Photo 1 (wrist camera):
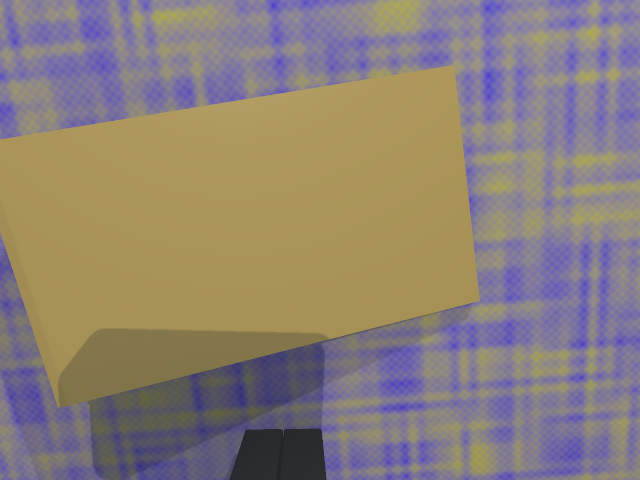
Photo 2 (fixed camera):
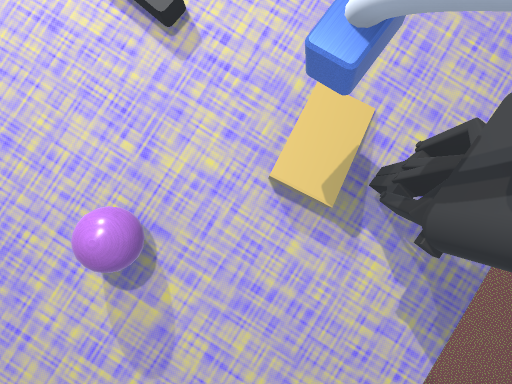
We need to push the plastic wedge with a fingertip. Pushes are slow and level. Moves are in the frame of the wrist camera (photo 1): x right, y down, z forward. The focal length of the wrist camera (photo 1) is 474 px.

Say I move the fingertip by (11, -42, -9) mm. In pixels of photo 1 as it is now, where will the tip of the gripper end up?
(330, 280)

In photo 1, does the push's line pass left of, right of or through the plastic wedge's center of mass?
Right of it

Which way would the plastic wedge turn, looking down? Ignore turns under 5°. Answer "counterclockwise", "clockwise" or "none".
counterclockwise
